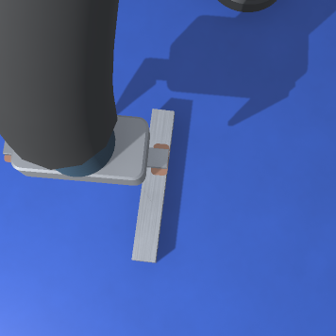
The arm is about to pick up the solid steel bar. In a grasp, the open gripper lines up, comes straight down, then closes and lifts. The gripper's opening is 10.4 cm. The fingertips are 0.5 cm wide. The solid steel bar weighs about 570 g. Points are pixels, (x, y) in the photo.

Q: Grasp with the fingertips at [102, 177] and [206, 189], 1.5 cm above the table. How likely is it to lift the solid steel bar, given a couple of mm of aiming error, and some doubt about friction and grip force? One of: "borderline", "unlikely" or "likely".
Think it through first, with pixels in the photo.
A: Way in: clear.
The fingers overlap it by 0.6 cm from their tips.
Width at the pads: 2.2 cm
Once gripped, the pads press on it head-on.
Weight: about 570 g
Center of mass: [154, 184], 0.1 cm horizontally from the middle of where it's gripped
The pads can hold that.
Answer: likely
